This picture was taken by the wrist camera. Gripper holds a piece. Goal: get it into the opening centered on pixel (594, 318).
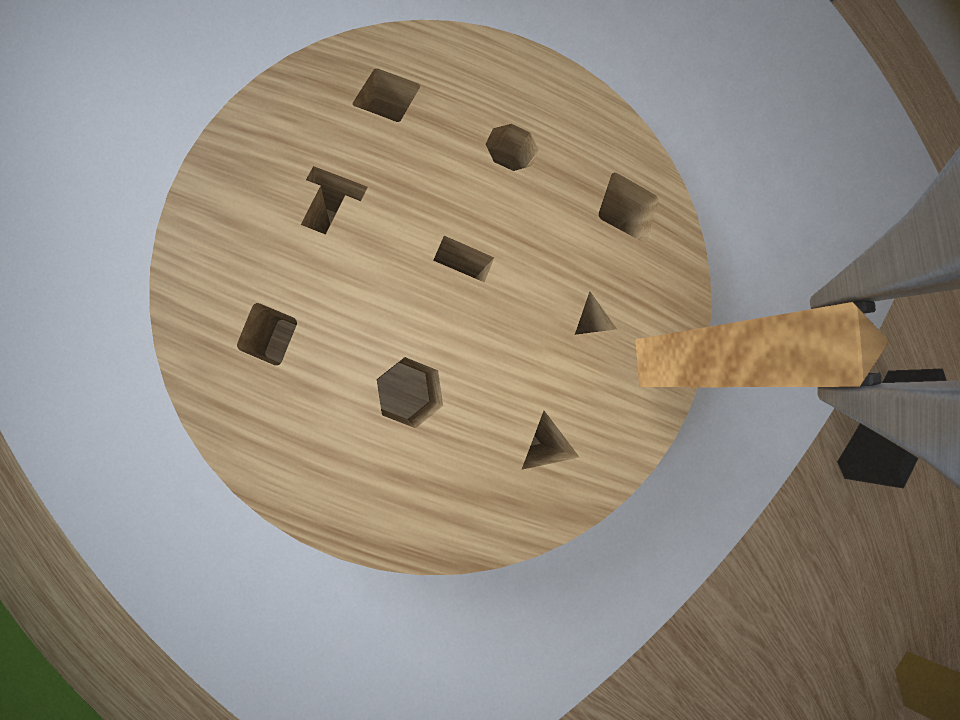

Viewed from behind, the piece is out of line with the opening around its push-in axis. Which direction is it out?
Counterclockwise

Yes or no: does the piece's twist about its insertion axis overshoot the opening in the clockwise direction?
No

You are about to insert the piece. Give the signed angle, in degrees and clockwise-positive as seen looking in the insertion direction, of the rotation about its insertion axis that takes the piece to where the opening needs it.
+26.1°

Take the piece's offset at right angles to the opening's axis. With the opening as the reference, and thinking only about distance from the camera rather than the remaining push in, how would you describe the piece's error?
Further from the camera than the target

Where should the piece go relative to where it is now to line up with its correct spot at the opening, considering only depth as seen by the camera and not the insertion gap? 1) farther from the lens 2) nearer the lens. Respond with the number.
2

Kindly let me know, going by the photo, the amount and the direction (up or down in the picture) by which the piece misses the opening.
Down, 17 mm
